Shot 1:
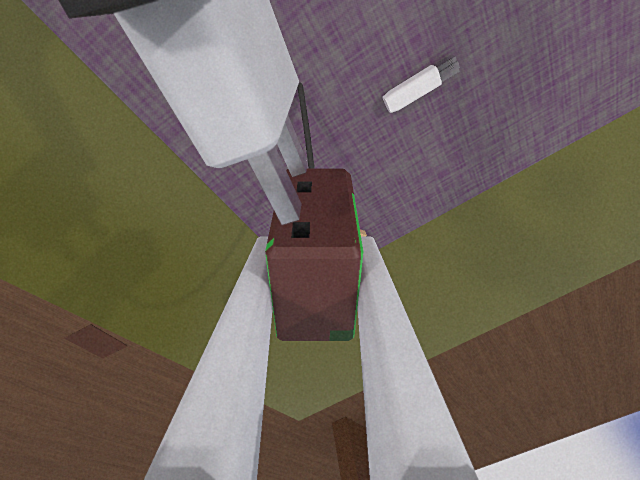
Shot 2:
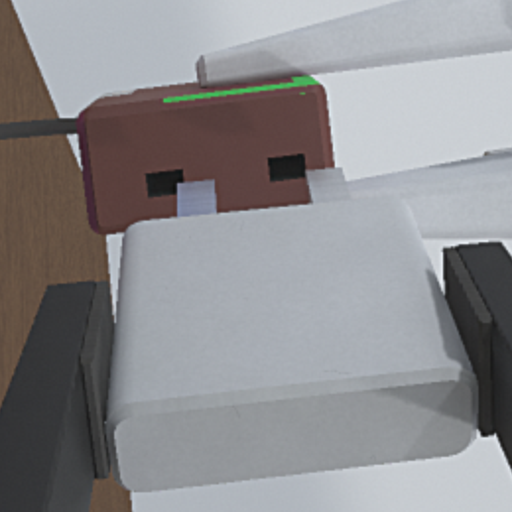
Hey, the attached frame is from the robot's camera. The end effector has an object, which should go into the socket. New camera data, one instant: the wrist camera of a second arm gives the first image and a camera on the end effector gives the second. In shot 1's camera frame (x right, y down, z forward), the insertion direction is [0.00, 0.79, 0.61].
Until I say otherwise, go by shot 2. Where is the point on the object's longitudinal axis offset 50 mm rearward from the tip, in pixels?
(288, 377)
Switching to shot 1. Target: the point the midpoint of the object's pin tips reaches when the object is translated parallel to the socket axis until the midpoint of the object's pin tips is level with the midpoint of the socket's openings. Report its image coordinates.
(298, 217)
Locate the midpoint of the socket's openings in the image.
(302, 206)
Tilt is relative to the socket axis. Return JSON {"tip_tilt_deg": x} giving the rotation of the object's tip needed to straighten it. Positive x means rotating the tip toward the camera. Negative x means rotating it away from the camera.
{"tip_tilt_deg": -2}
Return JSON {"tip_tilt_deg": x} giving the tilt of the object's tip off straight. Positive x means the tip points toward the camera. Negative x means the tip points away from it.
{"tip_tilt_deg": 2}
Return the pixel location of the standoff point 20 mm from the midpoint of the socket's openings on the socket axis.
(300, 134)
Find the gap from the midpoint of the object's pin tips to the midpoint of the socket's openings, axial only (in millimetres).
7.9 mm
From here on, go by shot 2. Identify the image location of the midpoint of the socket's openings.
(226, 175)
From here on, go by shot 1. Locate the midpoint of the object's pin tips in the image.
(297, 190)
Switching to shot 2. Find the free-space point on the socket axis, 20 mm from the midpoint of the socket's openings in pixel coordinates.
(227, 195)
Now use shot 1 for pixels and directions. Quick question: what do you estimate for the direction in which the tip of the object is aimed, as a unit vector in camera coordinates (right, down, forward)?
[0.34, 0.75, 0.57]
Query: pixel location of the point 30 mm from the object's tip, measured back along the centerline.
(238, 62)
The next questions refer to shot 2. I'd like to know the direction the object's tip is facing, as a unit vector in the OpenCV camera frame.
[-0.10, -0.37, 0.92]
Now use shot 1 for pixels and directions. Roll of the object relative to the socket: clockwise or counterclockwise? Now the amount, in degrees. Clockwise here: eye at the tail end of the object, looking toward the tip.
Clockwise, 2°
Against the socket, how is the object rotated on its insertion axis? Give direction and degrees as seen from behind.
Clockwise 2°
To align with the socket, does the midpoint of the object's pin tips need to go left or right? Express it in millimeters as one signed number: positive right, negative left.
1.3
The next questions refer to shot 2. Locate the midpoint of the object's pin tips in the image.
(260, 183)
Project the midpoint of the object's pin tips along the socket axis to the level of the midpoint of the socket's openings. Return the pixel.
(258, 176)
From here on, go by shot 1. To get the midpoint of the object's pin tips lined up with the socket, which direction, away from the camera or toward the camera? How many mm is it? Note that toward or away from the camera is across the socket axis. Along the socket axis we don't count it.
Away, 5.6 mm
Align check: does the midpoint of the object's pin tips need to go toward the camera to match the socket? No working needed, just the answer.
No
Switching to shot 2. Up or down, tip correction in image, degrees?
Down 20°
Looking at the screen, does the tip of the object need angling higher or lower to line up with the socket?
Lower
